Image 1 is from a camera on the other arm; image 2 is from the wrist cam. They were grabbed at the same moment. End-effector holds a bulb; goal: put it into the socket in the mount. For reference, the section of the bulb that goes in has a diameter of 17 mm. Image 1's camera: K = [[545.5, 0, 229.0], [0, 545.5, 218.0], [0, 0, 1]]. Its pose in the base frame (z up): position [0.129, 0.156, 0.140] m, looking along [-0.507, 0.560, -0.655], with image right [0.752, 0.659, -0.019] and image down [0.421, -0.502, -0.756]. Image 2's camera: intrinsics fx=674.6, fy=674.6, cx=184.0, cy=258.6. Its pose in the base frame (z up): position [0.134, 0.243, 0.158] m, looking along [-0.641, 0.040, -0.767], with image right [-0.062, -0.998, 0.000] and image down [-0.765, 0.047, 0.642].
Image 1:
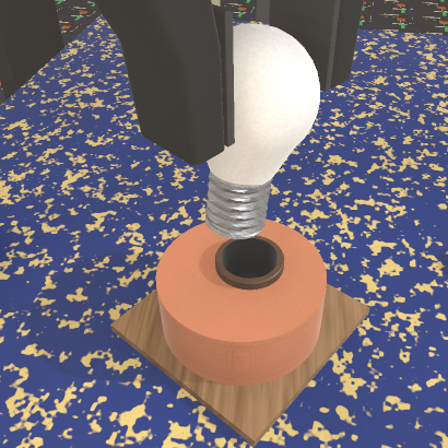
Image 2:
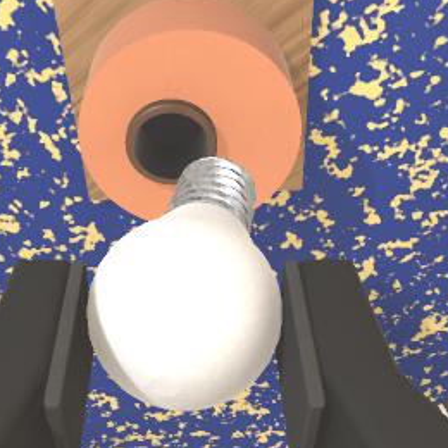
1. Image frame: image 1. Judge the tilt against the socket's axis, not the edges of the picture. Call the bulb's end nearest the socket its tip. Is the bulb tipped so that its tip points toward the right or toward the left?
Its tip points toward the left.
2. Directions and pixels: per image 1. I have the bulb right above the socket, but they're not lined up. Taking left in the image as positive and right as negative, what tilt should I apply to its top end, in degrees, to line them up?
7°
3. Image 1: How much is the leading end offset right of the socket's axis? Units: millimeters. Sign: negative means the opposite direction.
-4
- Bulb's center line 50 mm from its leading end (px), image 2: [168, 371]
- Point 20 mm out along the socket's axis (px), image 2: [170, 194]
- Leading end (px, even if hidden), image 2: [217, 189]
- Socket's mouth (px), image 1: [249, 257]
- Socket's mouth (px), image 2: [171, 147]
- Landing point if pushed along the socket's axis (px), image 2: [213, 134]
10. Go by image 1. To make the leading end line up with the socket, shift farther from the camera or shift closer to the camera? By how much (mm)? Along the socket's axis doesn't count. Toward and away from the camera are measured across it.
Farther, 10 mm
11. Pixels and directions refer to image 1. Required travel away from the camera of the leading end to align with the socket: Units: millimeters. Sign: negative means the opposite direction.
10
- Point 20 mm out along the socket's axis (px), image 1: [250, 209]
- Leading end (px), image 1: [234, 223]
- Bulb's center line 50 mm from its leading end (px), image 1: [259, 40]
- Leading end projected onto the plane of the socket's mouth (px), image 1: [235, 279]
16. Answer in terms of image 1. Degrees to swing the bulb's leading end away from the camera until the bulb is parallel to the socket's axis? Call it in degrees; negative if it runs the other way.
8
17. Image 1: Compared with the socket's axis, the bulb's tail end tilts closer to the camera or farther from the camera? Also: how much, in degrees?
Farther, 8°
